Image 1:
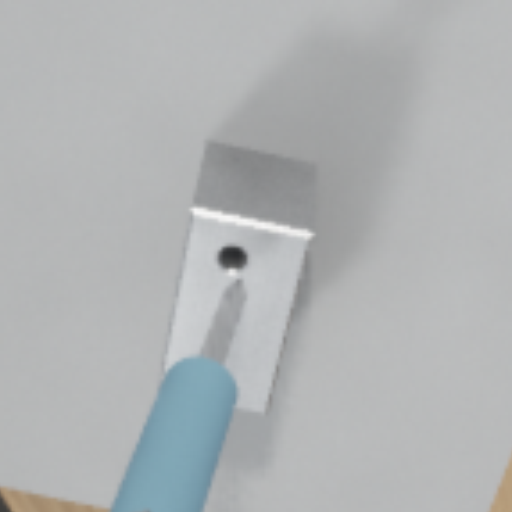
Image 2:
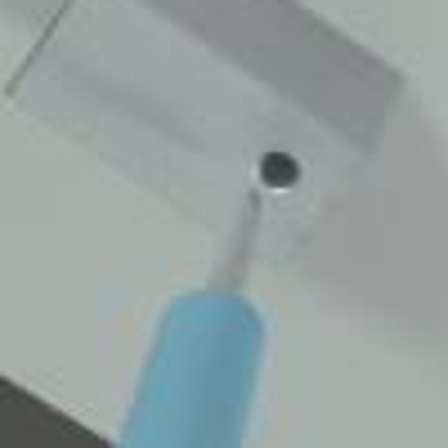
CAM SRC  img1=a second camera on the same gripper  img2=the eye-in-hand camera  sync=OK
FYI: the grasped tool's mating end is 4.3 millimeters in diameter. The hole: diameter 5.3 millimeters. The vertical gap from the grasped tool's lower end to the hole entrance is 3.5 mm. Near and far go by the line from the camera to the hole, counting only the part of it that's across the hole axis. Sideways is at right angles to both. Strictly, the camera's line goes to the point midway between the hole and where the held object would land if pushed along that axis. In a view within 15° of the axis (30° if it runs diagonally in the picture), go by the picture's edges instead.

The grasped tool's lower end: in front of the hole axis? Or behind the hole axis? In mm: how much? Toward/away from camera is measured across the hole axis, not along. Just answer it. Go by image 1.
Behind, 2 mm
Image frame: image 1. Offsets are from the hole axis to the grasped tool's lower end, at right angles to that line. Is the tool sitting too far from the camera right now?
Yes
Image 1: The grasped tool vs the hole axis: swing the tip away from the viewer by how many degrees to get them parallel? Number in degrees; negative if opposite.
-5.7
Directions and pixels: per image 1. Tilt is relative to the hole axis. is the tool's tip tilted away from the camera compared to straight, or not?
yes
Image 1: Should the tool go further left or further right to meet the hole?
left
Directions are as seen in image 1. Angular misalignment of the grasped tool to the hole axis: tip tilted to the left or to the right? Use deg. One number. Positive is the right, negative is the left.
+6.1
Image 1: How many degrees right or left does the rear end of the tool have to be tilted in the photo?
6.1° right.
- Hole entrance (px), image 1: (232, 259)
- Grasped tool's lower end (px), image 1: (241, 279)
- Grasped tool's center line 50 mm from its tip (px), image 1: (184, 433)
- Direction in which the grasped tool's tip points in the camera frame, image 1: [-0.02, -0.37, 0.93]
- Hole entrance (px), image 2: (277, 171)
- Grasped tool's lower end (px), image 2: (252, 188)
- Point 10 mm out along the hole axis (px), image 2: (257, 207)
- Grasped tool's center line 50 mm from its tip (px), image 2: (194, 396)
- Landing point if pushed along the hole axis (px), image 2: (259, 176)
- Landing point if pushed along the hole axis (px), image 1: (242, 268)
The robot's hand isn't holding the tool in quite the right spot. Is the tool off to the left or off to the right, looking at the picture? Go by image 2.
It's off to the left.
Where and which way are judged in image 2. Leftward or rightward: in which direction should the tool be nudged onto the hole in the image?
Rightward
